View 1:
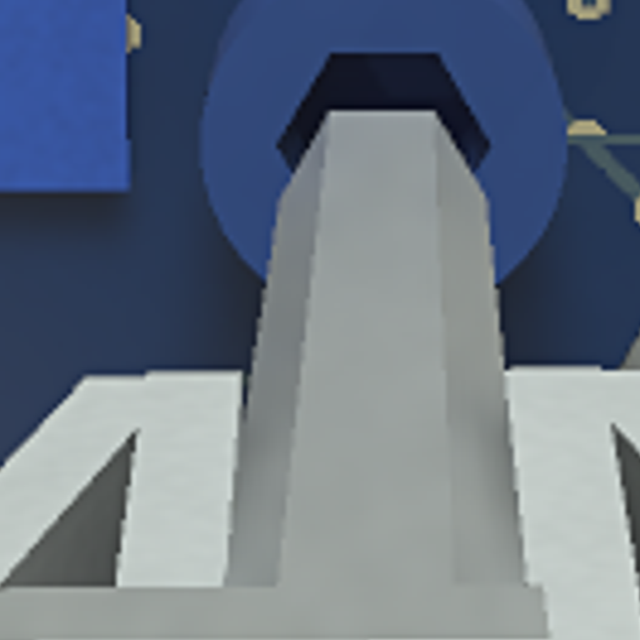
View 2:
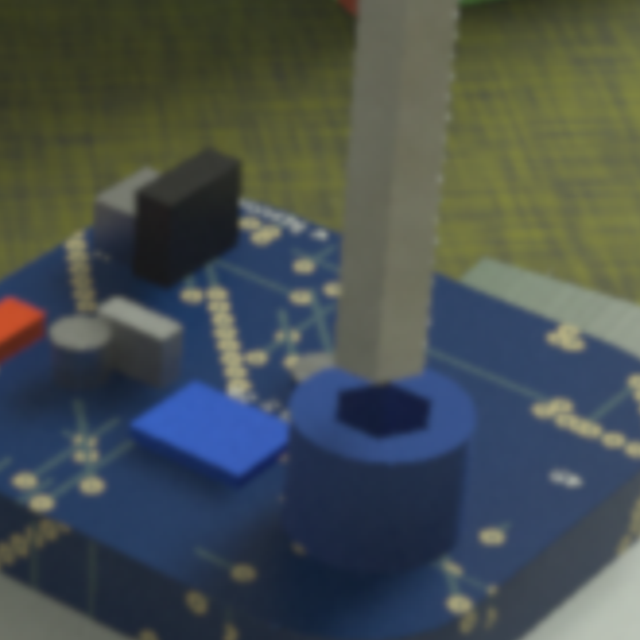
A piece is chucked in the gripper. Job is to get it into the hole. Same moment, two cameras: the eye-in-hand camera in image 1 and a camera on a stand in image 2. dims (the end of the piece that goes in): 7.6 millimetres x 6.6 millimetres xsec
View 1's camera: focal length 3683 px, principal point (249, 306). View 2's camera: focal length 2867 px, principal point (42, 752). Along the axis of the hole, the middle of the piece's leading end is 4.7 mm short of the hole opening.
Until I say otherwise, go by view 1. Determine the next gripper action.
Move the piece 0.9 mm toward the top of the picture. Then push it straight in.
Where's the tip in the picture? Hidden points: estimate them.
(382, 195)
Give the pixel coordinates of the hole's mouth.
(383, 145)
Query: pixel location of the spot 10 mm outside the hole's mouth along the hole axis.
(386, 200)
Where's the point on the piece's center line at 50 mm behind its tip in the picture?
(371, 609)
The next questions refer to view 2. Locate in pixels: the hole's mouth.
(382, 410)
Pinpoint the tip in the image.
(379, 361)
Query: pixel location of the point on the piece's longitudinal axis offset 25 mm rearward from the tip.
(405, 47)
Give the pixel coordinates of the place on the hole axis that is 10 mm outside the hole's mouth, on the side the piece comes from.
(393, 294)
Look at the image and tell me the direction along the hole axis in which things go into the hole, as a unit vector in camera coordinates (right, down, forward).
[0.00, 0.77, 0.64]
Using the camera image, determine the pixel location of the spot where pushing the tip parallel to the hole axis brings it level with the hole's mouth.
(374, 415)
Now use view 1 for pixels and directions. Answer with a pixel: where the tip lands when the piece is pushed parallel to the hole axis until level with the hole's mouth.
(381, 169)
